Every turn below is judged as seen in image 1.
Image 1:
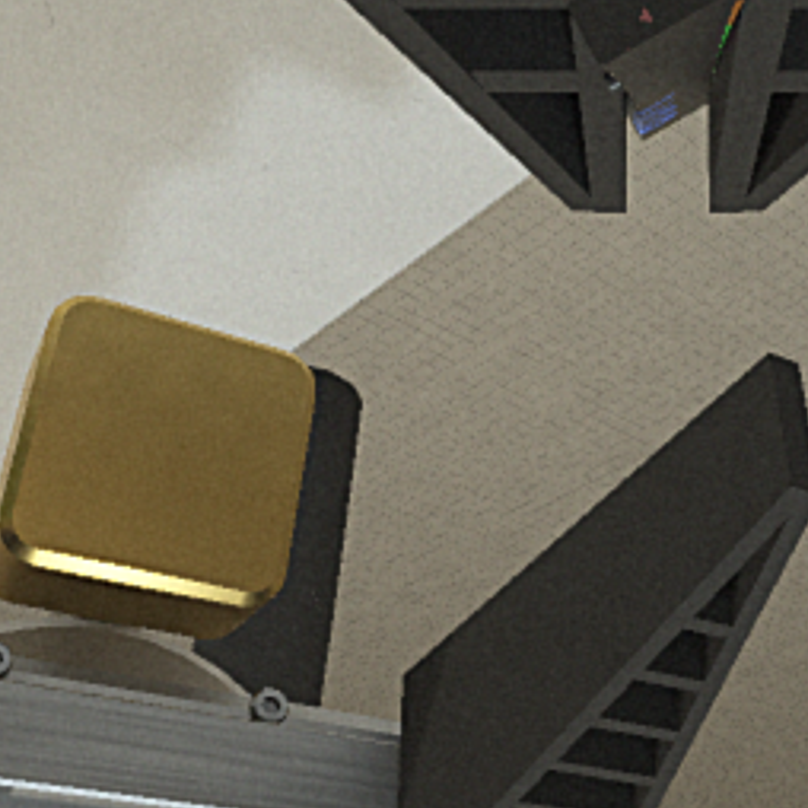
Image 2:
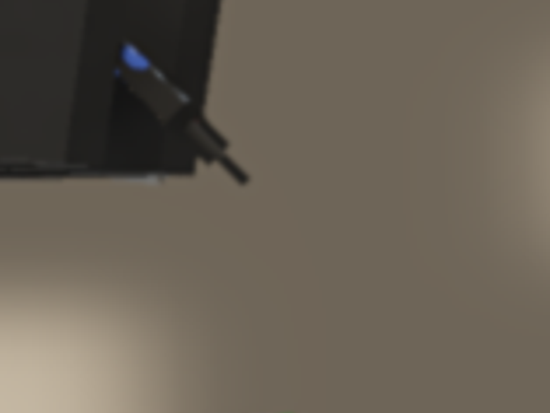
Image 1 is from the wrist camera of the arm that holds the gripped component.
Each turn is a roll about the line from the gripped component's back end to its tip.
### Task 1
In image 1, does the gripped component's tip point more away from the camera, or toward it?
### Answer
away
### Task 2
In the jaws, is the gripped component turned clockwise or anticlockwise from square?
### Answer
anticlockwise
